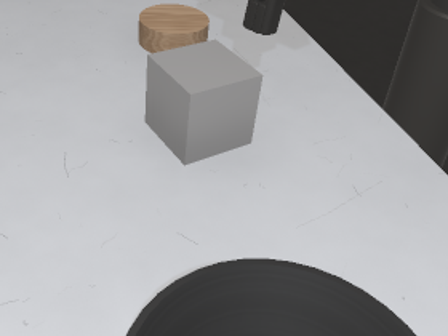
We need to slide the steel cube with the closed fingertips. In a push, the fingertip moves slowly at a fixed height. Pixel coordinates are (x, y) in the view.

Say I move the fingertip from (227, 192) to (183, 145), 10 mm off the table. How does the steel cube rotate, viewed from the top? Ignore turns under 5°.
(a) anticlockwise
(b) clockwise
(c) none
b
